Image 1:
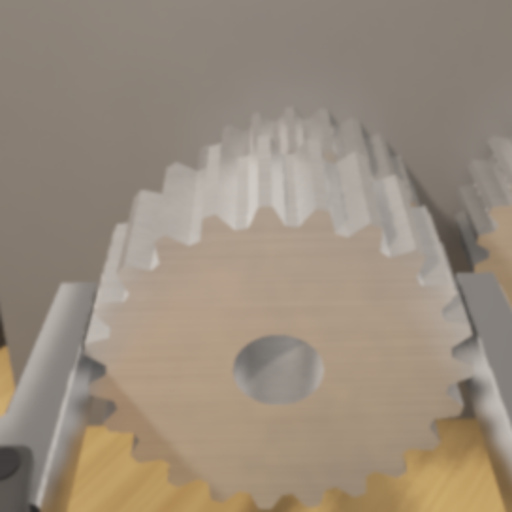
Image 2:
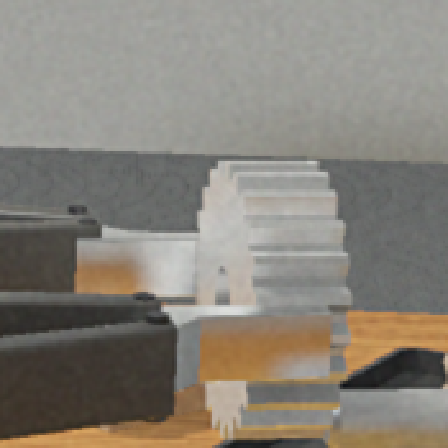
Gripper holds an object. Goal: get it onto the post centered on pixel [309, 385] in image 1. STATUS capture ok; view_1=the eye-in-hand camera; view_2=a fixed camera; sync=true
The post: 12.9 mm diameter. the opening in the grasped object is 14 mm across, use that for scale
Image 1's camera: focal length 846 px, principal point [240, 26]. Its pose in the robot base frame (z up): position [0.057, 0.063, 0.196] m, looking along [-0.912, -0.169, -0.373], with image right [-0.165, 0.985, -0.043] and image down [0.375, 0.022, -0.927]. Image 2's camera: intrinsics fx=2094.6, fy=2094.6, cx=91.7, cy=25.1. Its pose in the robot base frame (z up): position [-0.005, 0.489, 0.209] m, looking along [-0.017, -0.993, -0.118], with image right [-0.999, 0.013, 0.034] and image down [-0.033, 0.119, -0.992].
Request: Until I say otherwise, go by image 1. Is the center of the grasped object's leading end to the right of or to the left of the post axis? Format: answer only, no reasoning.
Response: left
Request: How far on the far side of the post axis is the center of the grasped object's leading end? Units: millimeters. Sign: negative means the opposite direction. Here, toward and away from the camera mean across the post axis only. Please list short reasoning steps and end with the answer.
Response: Image 1: leading end at [275, 285], post at [309, 385]
Image 2: leading end at [312, 298], post at [325, 420]
Let g be the gap along the axis, d the offset away from image 1's camera, and s the offset to the right in image 1
s ≈ -5.2 mm
In image 1 it looks -16.5 mm out along the axis: 0.71 g + 0.71 d + 0.01 s = -16.5
In image 2 it looks -26.2 mm across the axis (down is positive): 0.96 d + 0.28 s = -26.2
Solving: g = 2.6 mm, d = -25.8 mm
Answer: -25.8
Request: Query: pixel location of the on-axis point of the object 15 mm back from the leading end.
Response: [277, 347]
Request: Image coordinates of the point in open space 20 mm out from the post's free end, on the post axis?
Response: [316, 477]
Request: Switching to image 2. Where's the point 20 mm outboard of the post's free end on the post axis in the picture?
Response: [235, 422]
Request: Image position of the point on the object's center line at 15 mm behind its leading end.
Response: [244, 298]
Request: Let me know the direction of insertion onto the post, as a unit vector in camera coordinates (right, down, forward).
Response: [0.99, 0.01, 0.17]
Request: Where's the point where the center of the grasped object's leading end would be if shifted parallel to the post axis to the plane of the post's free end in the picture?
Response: [323, 298]
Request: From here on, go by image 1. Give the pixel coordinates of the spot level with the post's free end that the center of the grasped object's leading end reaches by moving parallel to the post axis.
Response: [274, 275]
